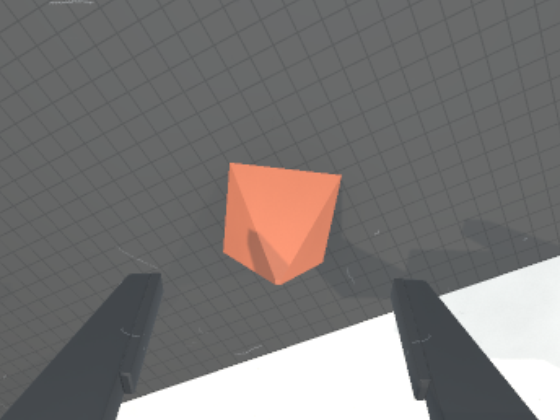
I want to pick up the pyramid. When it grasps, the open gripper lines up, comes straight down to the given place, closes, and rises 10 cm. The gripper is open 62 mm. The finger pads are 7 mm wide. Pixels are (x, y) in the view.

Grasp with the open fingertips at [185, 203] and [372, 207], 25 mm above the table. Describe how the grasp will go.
The fingers miss it, and close on air.
